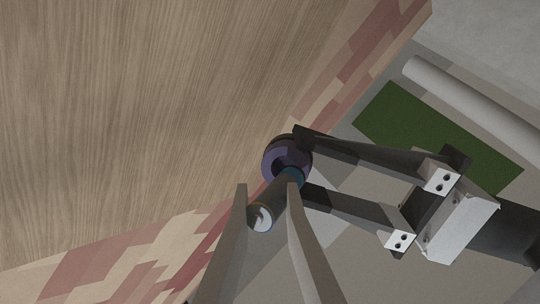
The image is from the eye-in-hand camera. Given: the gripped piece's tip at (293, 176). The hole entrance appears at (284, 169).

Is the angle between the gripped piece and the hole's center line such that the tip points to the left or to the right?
Right

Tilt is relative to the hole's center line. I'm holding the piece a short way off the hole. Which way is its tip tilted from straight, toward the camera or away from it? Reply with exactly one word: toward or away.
toward

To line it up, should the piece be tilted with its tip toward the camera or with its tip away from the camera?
Tilt it 3° with its tip away from the camera.

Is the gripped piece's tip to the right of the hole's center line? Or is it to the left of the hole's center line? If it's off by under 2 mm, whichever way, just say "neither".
Right

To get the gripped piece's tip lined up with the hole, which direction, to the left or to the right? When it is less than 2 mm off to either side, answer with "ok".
Left
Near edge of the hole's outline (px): (288, 156)
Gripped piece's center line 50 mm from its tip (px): (257, 218)
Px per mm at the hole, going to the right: 1.7
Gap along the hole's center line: 5.9 mm
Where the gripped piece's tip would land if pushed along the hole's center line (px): (294, 172)
